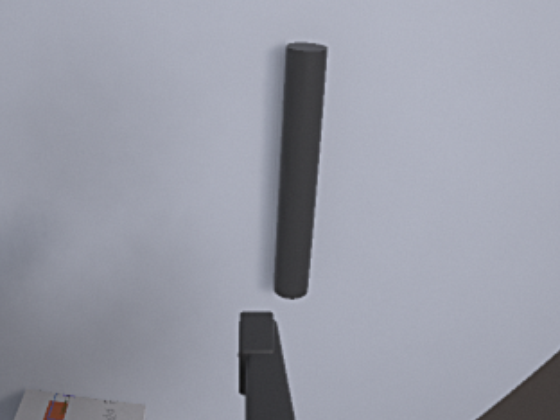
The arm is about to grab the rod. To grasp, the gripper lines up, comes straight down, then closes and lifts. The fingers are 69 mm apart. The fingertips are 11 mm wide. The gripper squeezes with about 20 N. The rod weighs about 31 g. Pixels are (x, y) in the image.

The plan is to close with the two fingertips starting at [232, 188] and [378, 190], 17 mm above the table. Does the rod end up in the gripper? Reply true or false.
false
